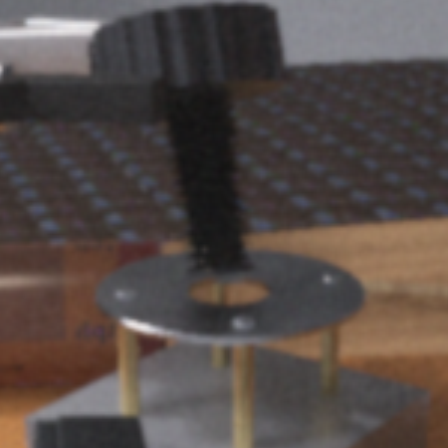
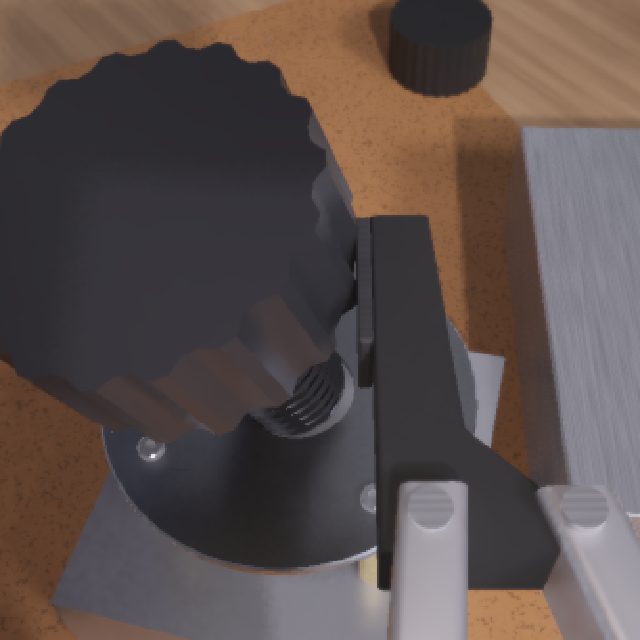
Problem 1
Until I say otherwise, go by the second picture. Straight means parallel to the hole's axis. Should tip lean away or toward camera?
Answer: toward
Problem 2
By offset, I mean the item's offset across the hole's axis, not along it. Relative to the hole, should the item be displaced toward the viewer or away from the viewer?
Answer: Away from the viewer
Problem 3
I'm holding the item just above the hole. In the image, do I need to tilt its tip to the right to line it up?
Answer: No
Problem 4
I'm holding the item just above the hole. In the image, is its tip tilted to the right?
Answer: Yes
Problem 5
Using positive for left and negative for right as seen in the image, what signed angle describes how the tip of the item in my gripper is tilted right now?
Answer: -15°
